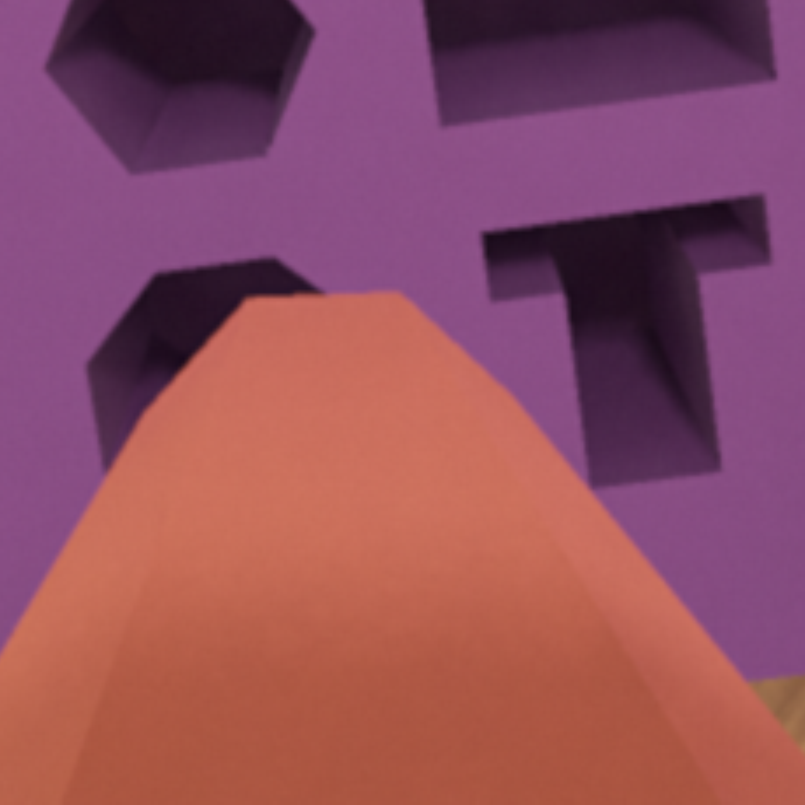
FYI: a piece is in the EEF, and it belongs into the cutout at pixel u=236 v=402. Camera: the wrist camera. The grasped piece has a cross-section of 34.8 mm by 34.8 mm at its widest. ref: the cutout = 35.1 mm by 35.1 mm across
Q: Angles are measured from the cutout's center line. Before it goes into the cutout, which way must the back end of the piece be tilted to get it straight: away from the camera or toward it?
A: The back end must be tilted 14° away from the camera.
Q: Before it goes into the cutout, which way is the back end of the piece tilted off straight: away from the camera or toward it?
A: The back end is tilted 14° toward the camera.
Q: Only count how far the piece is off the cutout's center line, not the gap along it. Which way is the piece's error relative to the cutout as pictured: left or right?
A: Right
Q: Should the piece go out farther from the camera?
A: Yes
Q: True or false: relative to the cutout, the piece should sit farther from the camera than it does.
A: True
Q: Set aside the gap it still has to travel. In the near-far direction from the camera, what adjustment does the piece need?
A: Move it farther from the camera.
